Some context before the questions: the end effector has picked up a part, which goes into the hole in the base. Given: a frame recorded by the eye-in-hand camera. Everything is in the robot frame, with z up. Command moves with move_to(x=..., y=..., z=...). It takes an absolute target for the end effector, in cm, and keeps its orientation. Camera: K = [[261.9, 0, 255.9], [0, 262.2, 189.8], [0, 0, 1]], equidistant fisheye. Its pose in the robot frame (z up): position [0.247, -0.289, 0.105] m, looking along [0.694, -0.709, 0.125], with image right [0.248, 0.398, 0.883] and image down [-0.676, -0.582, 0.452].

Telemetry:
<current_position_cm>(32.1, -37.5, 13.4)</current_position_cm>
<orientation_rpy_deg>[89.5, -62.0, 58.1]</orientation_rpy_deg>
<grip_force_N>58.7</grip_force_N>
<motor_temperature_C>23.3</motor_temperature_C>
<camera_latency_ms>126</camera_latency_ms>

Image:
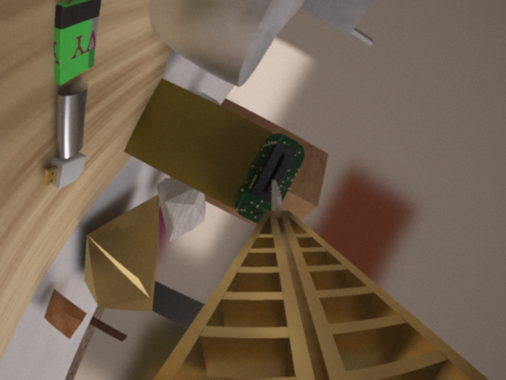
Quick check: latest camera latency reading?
126 ms
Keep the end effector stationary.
move_to(x=32.1, y=-37.5, z=13.4)
